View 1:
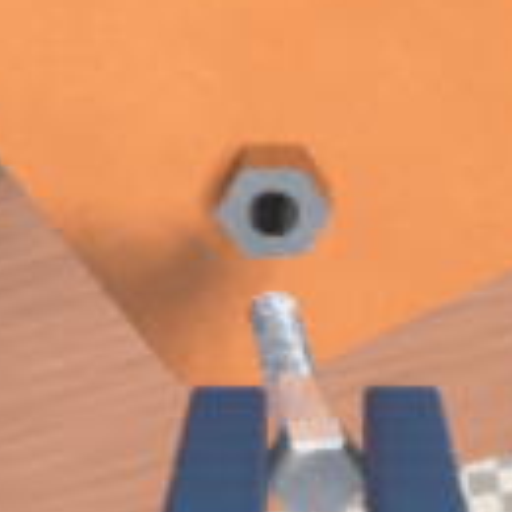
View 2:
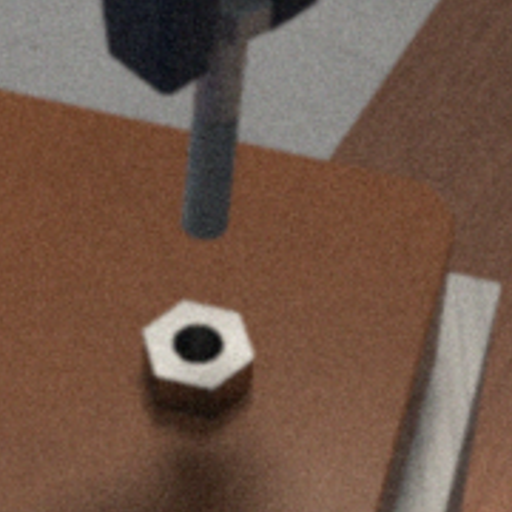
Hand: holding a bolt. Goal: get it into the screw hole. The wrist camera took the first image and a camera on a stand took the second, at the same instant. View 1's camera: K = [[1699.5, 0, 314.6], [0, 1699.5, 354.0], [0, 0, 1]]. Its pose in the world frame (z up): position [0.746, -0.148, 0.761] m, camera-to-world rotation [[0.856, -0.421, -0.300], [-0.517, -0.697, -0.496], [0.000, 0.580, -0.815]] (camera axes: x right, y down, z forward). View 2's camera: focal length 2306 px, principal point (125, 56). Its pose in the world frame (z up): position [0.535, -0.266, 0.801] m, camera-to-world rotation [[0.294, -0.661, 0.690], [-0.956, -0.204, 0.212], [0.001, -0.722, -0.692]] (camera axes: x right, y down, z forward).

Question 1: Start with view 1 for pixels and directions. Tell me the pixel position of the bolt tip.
(272, 312)
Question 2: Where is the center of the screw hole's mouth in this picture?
(273, 213)
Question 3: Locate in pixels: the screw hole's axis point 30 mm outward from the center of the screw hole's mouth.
(266, 376)
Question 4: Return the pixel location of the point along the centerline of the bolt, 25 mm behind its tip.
(309, 451)
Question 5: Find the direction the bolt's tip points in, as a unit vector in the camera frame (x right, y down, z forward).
[-0.15, -0.51, 0.85]
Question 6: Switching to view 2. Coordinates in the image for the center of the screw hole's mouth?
(198, 343)
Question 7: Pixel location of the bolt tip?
(204, 227)
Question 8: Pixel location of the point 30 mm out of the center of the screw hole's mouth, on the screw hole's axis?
(204, 156)
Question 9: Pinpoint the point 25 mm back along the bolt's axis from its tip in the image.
(224, 29)
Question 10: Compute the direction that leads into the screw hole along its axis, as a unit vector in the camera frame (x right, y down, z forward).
[0.00, 0.72, 0.69]
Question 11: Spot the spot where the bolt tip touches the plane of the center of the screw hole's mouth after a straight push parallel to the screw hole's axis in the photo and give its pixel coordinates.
(199, 342)
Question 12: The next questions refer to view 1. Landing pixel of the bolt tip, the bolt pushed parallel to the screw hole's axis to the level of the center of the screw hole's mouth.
(275, 214)
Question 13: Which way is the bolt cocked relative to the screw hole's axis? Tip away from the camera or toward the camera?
away
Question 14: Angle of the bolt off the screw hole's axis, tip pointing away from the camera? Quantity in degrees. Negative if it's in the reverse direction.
5
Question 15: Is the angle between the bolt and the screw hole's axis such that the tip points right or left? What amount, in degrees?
left, 9°
